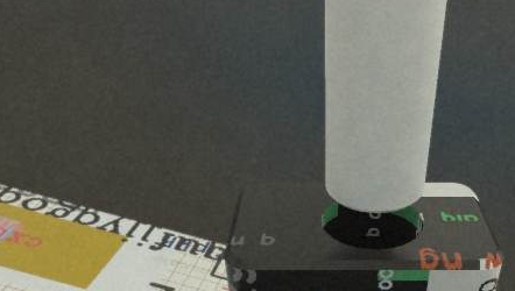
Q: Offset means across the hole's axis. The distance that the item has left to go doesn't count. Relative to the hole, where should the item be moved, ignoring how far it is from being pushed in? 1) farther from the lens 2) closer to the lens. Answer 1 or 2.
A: 1
